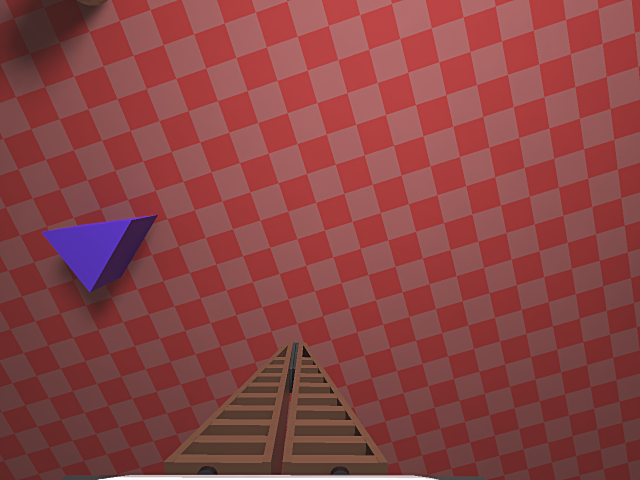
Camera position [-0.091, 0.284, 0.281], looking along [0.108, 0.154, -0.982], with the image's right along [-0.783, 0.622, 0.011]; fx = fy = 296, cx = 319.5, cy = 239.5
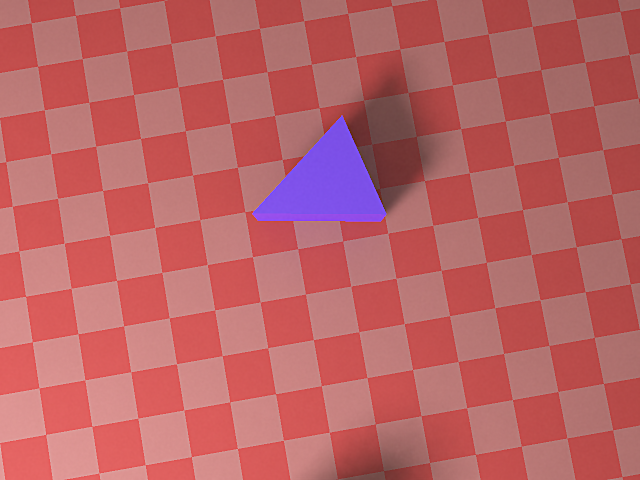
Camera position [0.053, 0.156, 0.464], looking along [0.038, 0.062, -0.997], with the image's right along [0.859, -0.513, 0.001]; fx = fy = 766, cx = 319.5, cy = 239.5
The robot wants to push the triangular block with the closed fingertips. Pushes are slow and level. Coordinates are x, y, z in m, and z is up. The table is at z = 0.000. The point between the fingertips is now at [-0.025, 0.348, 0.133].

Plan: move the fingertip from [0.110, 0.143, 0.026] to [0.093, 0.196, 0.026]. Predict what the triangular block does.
It slides, and turns counterclockwise by about 15° (seen from above).
